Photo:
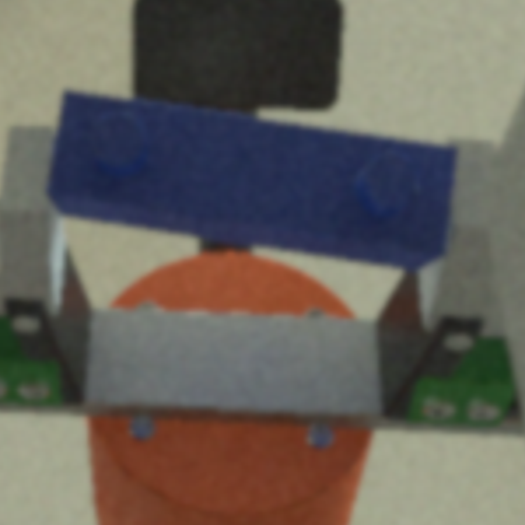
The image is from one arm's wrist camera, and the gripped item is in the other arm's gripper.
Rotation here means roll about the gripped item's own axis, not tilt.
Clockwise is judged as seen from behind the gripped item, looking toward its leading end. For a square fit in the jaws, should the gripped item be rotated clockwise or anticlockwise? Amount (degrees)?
clockwise, 7°
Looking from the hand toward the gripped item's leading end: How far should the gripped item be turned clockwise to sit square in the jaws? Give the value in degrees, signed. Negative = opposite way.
7
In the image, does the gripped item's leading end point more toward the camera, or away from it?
toward
